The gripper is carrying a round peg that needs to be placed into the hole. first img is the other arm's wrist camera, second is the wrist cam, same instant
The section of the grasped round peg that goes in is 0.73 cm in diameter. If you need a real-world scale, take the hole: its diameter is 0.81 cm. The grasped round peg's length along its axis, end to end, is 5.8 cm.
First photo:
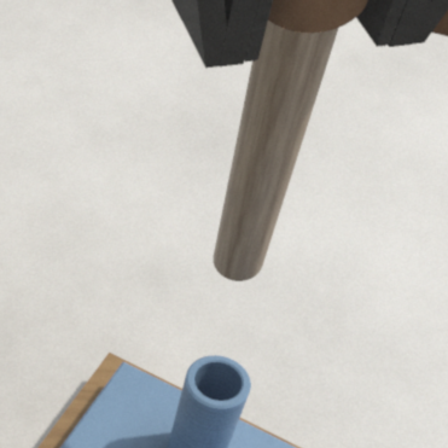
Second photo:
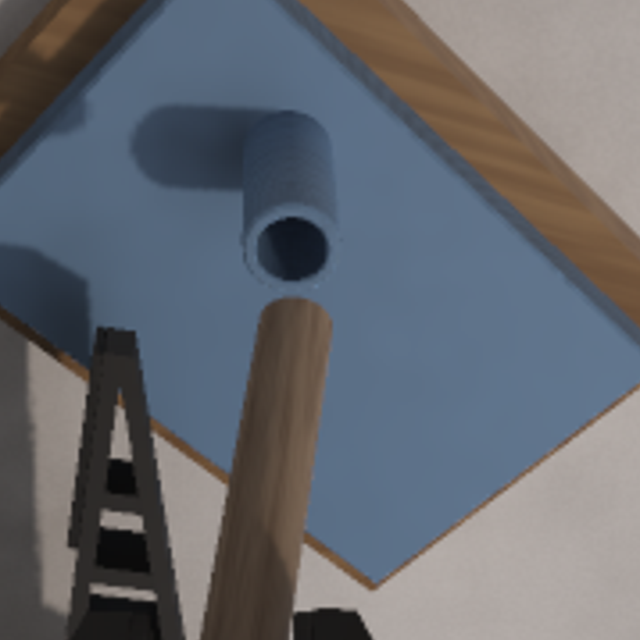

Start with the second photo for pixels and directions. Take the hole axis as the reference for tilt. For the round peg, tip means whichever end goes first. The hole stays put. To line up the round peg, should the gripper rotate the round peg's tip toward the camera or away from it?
Rotate the tip 11° away from the camera.

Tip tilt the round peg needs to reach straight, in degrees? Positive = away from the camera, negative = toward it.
+11°

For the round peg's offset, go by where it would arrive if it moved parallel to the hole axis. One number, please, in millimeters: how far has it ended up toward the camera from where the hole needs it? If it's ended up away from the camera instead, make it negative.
+5 mm

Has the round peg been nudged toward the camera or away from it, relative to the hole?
Toward it

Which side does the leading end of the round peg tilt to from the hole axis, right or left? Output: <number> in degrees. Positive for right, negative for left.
+8

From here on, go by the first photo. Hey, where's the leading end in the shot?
(238, 259)

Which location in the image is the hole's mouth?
(218, 380)

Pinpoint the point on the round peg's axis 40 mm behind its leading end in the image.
(296, 36)

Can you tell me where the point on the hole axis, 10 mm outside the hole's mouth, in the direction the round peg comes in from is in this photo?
(230, 343)

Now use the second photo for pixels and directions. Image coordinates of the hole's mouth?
(291, 250)

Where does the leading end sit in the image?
(295, 325)

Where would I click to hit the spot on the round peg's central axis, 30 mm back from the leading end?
(257, 559)

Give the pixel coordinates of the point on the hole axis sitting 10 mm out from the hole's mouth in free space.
(293, 296)

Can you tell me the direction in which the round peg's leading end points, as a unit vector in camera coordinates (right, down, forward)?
[0.10, -0.77, 0.64]

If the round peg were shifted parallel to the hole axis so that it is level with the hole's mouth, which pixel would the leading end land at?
(291, 211)

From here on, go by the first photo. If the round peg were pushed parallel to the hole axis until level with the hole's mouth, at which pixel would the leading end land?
(209, 357)
